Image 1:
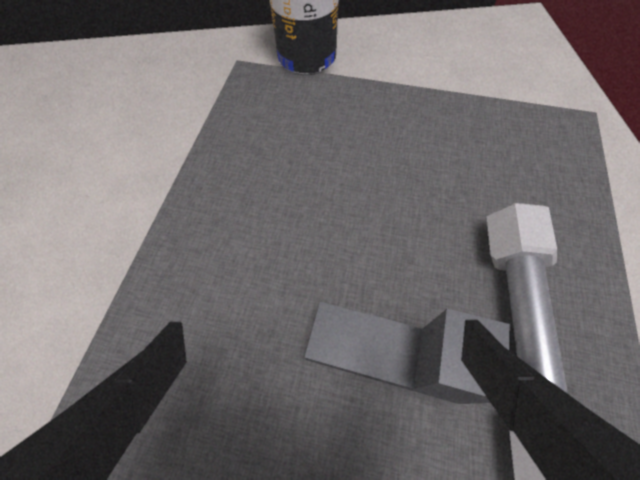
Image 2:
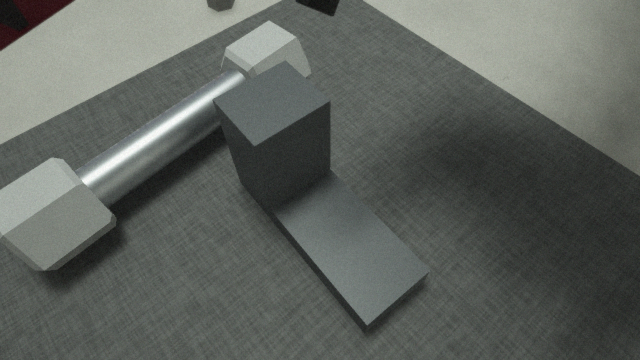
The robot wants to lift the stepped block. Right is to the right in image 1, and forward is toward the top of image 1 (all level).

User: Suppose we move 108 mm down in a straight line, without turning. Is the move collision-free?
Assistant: No
